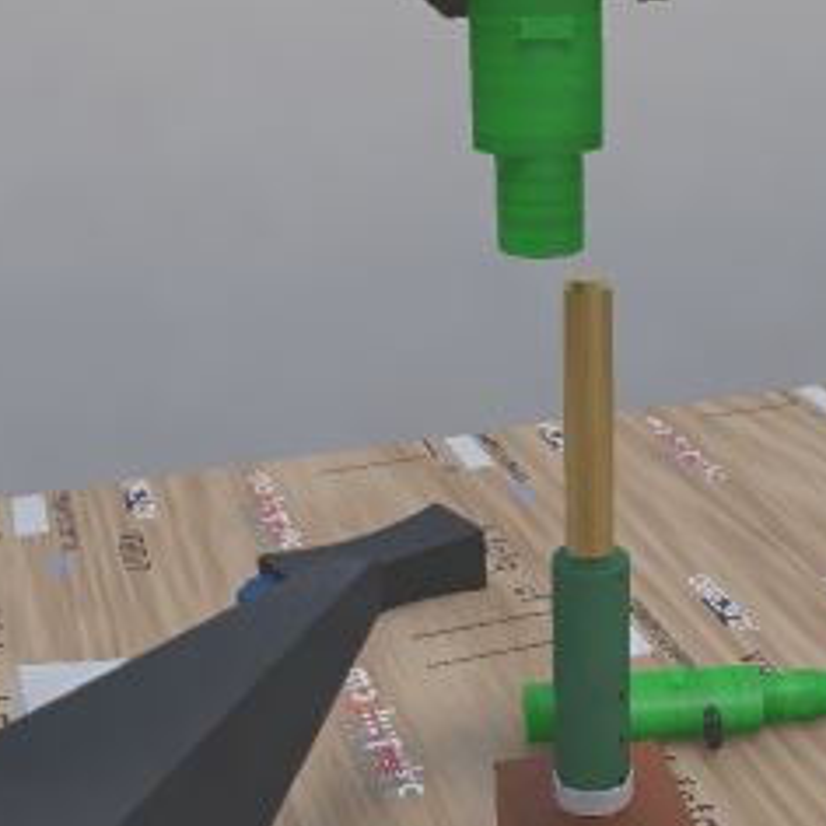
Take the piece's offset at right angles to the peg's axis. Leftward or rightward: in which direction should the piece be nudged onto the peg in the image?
Rightward
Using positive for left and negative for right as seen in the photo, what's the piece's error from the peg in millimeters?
+8.1 mm
